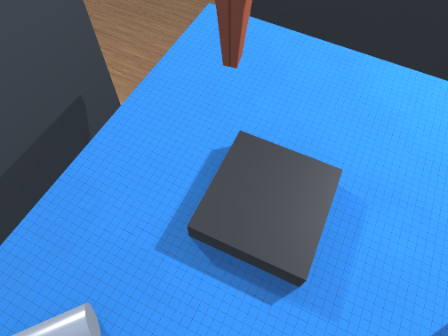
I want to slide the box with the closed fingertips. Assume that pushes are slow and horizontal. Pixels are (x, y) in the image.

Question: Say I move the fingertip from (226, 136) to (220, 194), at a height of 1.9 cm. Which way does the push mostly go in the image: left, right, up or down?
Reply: down

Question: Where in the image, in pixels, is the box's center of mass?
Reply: (267, 202)

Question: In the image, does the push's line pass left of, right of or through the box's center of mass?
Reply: Left of it

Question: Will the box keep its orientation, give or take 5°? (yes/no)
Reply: no
